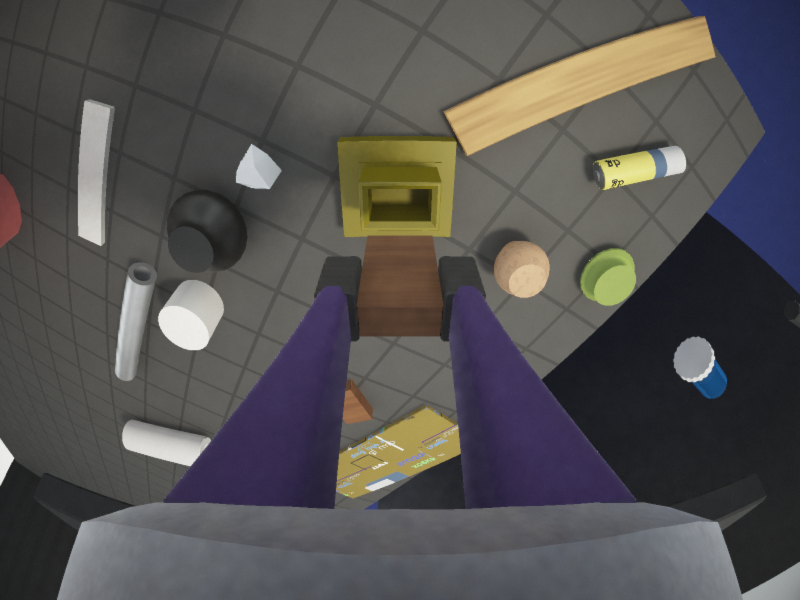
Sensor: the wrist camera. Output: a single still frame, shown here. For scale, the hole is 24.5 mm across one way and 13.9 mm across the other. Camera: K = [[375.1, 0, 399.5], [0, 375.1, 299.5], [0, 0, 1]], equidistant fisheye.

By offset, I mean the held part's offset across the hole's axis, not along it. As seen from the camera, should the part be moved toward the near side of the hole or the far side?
near
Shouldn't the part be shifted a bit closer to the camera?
Yes
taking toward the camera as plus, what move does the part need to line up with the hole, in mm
+1.9 mm
